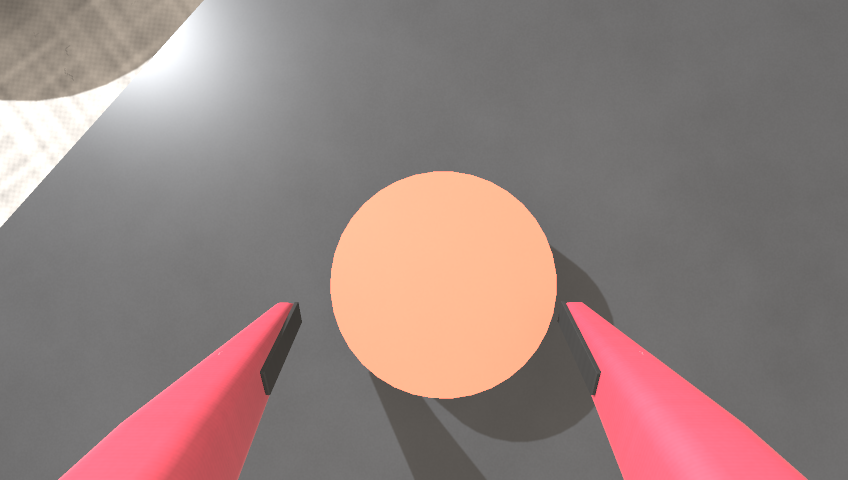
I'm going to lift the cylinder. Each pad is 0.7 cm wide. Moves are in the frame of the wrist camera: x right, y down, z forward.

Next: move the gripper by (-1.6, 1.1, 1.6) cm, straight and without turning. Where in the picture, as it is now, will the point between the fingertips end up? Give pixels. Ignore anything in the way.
(381, 334)

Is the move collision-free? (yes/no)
no

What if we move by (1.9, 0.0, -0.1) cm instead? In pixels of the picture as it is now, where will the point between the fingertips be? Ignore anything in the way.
(494, 312)

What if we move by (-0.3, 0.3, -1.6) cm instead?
(417, 334)
